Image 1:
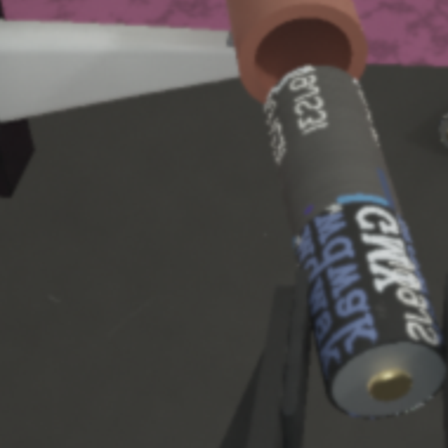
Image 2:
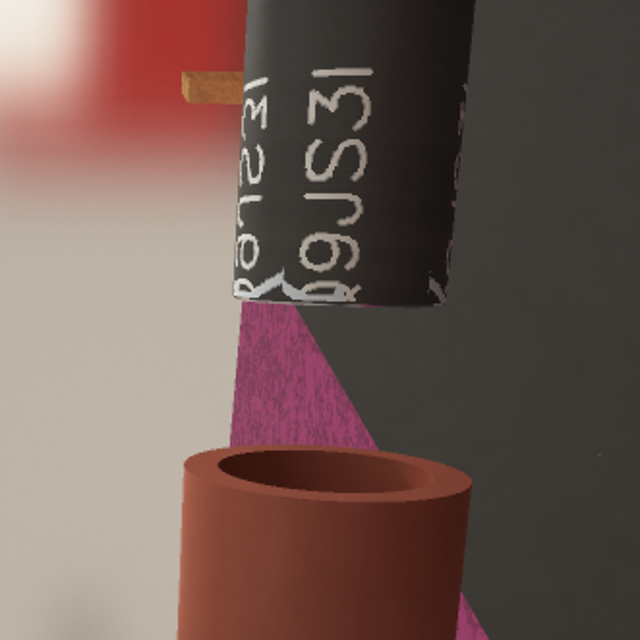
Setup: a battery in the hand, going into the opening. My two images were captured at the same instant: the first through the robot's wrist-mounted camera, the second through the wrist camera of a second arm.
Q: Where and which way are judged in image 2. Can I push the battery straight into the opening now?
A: Yes. It's lined up and straight, so push it straight in.
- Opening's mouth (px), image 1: (303, 59)
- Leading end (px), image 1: (314, 104)
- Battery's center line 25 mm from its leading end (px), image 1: (338, 194)
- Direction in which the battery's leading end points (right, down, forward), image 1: [-0.22, -0.74, 0.64]
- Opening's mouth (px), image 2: (323, 469)
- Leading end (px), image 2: (336, 303)
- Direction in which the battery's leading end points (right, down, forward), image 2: [-0.03, 0.98, 0.22]
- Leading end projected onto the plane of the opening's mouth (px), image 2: (325, 470)
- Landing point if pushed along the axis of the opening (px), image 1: (301, 59)
